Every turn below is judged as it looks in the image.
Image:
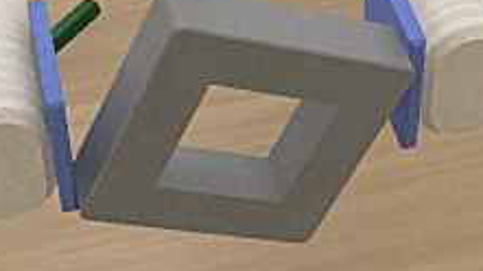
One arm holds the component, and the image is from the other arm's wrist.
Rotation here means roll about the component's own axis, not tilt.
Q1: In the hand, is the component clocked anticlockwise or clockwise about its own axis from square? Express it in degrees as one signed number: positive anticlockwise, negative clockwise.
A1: -25
